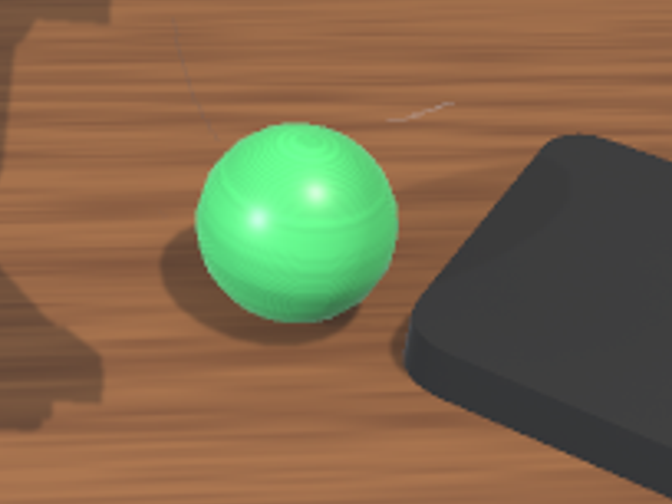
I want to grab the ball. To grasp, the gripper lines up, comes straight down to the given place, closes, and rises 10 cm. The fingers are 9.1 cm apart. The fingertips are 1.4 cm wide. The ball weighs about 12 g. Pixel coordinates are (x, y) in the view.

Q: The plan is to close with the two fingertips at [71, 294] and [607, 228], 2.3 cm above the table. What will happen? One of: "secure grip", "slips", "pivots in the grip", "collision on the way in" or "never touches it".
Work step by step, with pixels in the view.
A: Way in: clear.
The fingers overlap it by 0.5 cm from their tips.
They meet a corner or a slope.
That's too steep for friction to hold.
Answer: slips
